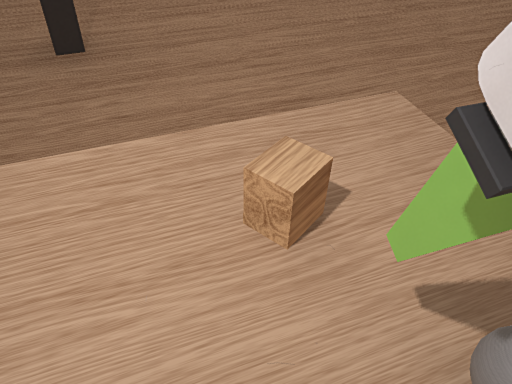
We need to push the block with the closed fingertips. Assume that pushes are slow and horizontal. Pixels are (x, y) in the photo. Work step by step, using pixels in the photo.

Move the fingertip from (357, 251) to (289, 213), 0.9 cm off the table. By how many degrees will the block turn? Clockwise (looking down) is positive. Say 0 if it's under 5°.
Center of mass: (286, 191)
The line of the push goes through the center of mass.
That leaves almost no lever to turn it.
Answer: 0
